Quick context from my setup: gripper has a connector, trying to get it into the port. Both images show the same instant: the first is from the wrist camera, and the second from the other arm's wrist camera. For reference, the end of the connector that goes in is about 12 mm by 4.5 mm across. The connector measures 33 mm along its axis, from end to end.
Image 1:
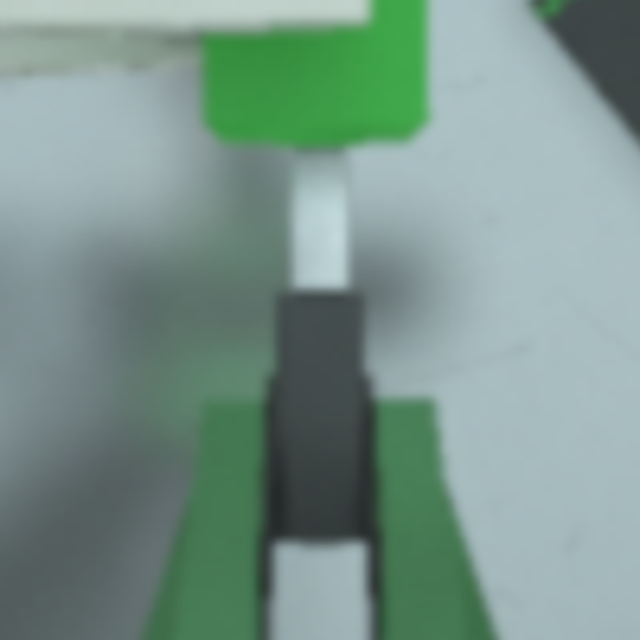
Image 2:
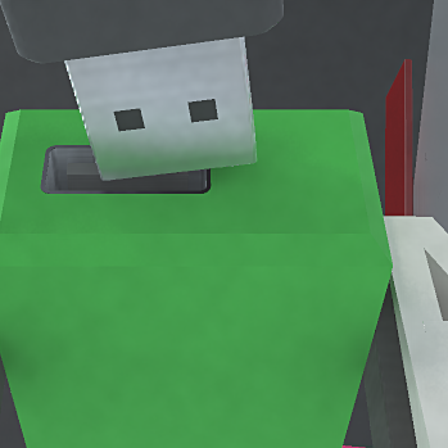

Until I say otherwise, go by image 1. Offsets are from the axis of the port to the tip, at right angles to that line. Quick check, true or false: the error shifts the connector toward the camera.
False
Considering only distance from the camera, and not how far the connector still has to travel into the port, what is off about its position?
It is too far from the camera
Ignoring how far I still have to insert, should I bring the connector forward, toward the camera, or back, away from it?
I should bring it forward.
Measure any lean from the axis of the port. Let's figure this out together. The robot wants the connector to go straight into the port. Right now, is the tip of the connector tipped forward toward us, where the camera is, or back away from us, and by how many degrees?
Back away from us, 9 degrees.
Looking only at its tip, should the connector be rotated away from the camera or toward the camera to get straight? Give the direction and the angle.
Toward the camera, 9°
